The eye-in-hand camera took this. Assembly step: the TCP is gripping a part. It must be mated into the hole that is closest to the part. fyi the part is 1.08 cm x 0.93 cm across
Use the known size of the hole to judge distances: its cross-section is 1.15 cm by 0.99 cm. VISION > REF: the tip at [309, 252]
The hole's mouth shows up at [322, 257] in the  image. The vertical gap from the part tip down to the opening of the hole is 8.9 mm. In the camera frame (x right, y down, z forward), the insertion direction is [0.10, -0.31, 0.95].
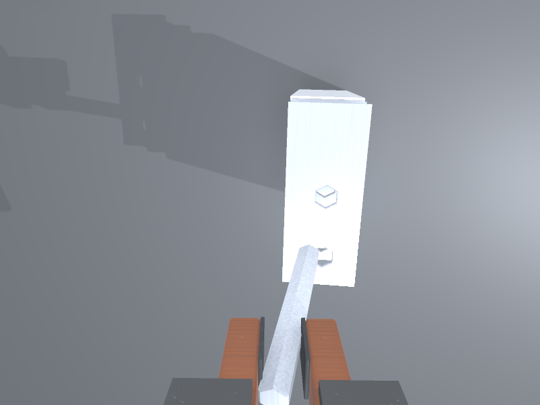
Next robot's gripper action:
Tilt the part's rear end 6.8 deg right and 7.0 deg towards the camera, pivoting on its tip. Shift the part 6.4 mm right and 6.5 mm away from the camera. Then guide it straight in.
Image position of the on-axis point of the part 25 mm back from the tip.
[301, 284]
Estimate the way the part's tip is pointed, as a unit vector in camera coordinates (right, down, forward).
[0.21, -0.42, 0.88]
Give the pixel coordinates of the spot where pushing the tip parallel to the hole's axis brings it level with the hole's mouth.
[309, 245]
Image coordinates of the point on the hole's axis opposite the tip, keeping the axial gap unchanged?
[322, 265]
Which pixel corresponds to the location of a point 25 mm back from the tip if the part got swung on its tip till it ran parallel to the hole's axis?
[308, 278]
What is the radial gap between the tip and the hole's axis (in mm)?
9.1
